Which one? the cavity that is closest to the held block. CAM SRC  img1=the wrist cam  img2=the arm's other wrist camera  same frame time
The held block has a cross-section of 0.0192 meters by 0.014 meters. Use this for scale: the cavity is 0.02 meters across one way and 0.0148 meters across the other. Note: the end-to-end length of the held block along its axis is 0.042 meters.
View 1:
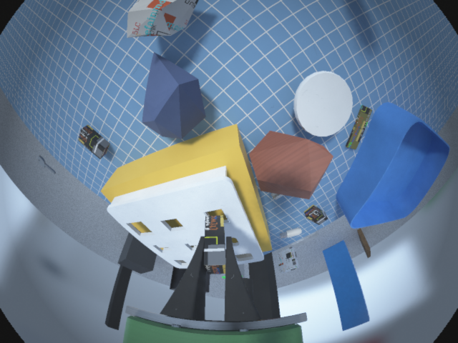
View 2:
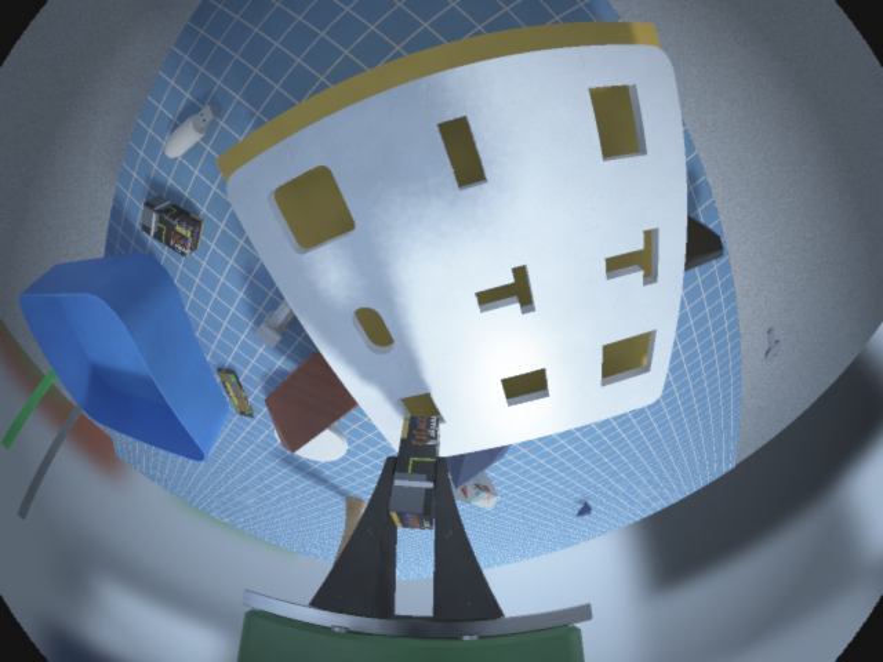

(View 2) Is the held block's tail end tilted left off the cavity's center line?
Yes

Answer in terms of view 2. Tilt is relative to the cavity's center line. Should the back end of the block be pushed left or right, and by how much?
Right, 3°

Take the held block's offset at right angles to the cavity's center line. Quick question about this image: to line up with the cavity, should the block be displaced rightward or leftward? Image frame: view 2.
It should be displaced leftward.

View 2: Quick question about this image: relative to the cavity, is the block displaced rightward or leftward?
It's displaced rightward.

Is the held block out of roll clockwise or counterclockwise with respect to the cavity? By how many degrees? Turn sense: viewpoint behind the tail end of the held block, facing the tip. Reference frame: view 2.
Clockwise, 17 degrees

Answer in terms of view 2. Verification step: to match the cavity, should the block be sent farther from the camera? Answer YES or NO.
NO

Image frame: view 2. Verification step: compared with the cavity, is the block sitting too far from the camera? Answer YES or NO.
YES

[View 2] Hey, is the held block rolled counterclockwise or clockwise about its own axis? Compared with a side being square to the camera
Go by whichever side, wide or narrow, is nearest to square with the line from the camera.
Counterclockwise
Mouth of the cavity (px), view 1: [217, 218]
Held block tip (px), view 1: [215, 222]
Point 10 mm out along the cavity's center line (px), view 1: [216, 227]
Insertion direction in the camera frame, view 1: [0.00, -0.60, 0.80]
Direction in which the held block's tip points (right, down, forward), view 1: [-0.06, -0.59, 0.81]
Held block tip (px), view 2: [423, 429]
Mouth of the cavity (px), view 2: [420, 412]
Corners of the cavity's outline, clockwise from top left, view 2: [395, 401], [428, 394], [444, 422], [413, 427]
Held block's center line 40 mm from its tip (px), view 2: [412, 517]
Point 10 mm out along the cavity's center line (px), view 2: [419, 430]
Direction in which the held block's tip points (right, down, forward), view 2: [0.06, -0.62, 0.79]
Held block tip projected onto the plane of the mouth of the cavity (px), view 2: [423, 416]
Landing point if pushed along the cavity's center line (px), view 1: [215, 216]
